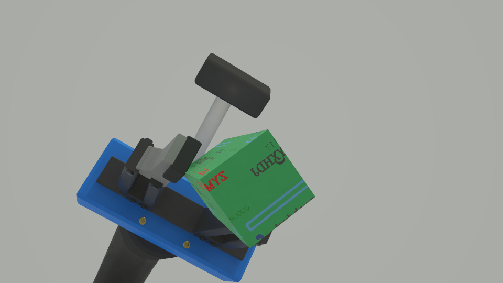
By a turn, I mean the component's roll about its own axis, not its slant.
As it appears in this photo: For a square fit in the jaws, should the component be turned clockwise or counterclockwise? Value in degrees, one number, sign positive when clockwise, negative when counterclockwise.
-24
